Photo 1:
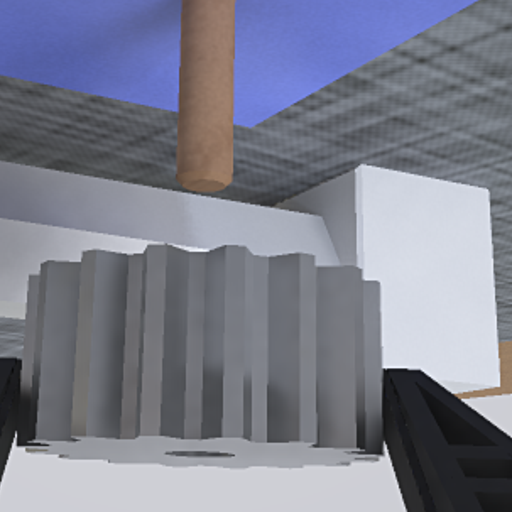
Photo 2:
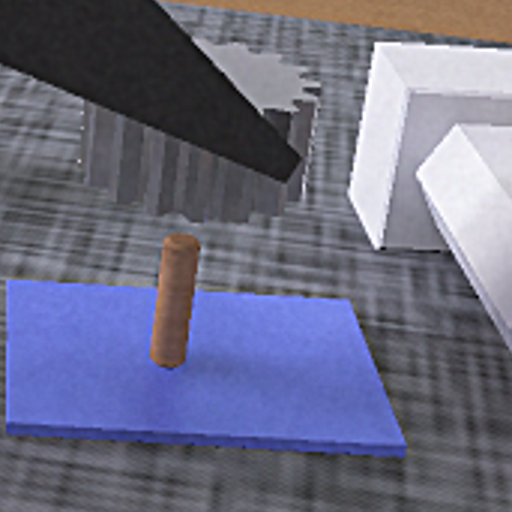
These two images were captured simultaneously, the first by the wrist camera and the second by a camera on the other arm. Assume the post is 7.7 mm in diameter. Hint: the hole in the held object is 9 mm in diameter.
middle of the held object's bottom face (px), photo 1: (204, 287)
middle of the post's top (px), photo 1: (204, 185)
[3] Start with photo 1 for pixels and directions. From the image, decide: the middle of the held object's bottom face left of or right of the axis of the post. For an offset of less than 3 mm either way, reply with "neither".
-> neither
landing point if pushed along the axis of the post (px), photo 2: (183, 237)
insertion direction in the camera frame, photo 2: [-0.07, 0.89, 0.45]
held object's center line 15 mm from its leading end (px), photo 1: (201, 402)
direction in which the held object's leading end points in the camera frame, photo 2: [-0.07, 0.89, 0.45]
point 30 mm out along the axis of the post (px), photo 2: (200, 101)
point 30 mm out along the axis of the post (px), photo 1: (198, 410)
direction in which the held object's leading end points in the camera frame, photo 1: [0.03, -0.94, 0.33]
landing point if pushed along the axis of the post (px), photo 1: (206, 186)
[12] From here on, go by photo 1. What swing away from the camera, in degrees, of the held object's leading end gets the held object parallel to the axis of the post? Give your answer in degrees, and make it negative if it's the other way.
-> 0
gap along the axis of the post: 14 mm
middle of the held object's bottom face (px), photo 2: (191, 175)
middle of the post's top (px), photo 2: (182, 238)
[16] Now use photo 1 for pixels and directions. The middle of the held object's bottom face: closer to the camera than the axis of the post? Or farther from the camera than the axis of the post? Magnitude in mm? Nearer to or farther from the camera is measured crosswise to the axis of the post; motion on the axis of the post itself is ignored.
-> 1 mm farther
